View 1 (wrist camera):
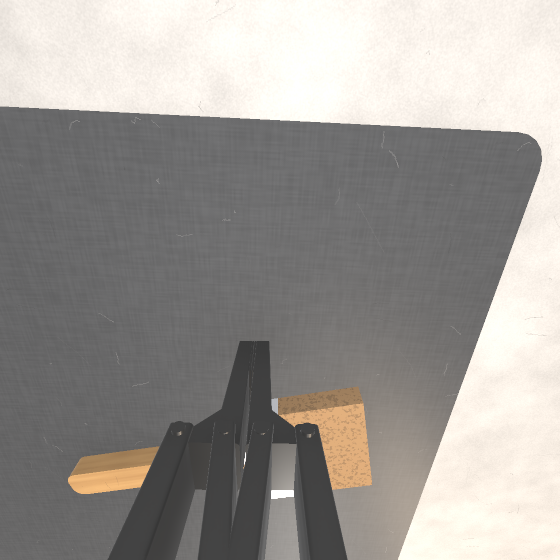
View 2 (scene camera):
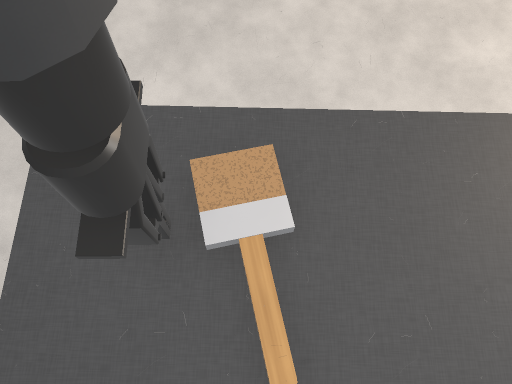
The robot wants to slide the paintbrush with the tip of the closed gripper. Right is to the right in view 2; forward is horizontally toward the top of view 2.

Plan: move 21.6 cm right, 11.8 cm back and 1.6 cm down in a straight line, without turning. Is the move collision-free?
No
